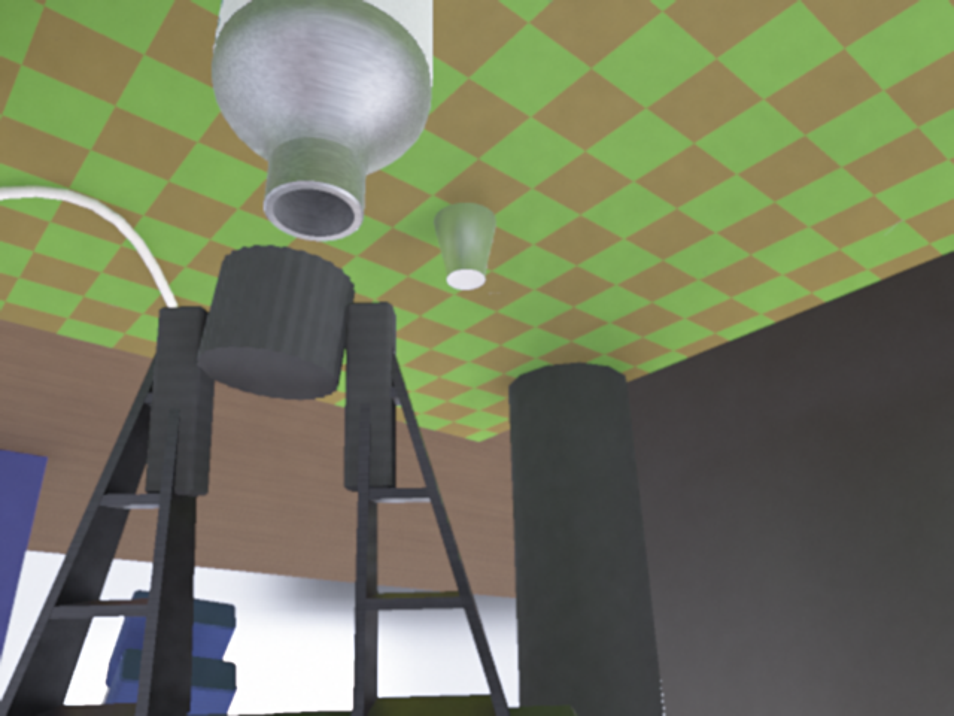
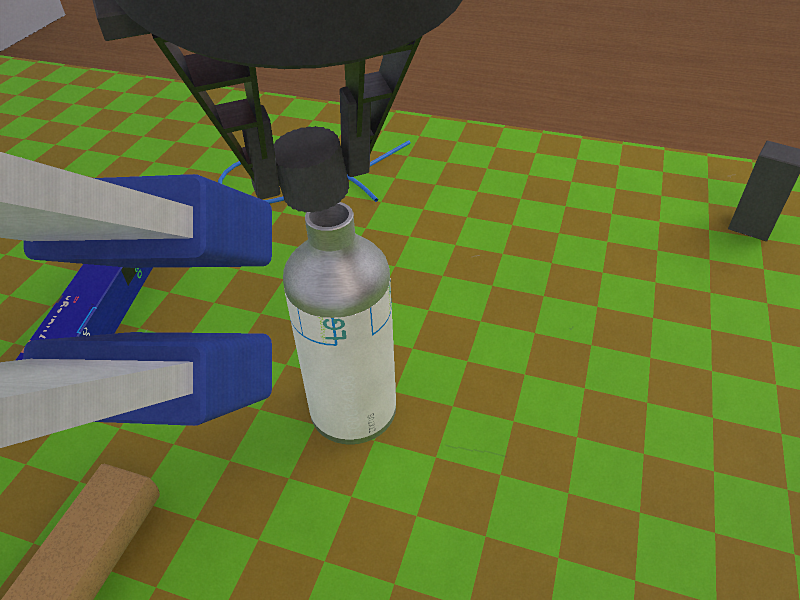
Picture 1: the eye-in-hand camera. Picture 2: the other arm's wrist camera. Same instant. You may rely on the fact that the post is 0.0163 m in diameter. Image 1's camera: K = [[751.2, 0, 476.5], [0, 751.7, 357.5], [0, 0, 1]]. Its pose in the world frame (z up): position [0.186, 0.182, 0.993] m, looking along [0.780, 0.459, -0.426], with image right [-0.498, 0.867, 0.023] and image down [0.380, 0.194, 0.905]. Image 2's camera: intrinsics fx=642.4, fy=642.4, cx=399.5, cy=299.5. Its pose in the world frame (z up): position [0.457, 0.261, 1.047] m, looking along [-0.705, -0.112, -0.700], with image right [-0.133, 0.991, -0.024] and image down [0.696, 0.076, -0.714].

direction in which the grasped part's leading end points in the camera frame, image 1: [0.09, -0.91, 0.39]
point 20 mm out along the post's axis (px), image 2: (322, 163)
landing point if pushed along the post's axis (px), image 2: (320, 219)

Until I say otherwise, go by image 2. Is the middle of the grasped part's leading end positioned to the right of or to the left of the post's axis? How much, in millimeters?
left, 3.0 mm

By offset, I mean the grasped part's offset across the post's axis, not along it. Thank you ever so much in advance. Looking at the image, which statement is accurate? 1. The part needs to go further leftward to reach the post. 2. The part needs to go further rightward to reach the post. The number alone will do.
2
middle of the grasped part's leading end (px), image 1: (289, 280)
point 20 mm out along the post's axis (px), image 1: (305, 320)

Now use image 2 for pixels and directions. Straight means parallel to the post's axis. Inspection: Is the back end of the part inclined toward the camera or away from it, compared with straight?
The back end is inclined 3° toward the camera.
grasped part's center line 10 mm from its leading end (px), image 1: (277, 336)
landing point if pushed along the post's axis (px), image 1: (295, 219)

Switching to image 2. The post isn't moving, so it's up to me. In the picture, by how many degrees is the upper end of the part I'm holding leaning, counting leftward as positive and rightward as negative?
6°

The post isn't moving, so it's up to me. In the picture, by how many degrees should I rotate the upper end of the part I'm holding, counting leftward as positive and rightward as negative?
-6°
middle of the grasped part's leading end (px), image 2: (316, 190)
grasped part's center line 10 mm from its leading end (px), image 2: (309, 164)

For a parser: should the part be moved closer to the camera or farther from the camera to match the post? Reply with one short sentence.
It should be moved farther from the camera.

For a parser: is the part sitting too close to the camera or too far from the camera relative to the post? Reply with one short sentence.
It is too close to the camera.
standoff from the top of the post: 11.8 mm
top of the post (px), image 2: (329, 214)
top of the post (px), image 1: (314, 214)
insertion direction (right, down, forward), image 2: [0.02, 0.71, 0.70]

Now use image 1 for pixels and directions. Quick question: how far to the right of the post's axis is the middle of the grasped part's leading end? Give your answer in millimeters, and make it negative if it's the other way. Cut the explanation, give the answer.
-2.9
